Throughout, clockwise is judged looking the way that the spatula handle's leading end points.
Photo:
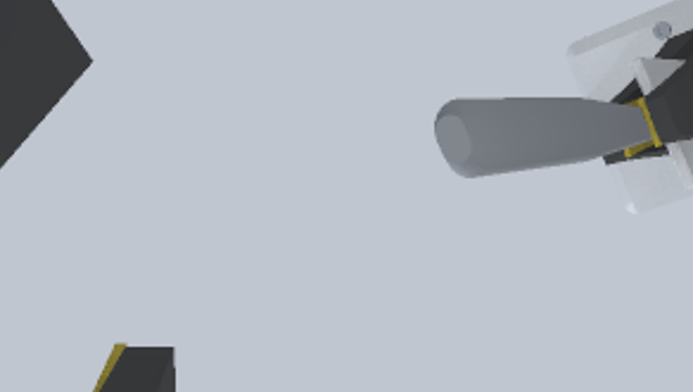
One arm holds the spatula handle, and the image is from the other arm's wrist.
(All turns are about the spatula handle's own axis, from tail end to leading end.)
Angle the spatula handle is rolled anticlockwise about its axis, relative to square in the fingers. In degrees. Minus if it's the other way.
-5
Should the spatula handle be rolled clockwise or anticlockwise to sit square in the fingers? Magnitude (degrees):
anticlockwise, 5 deg
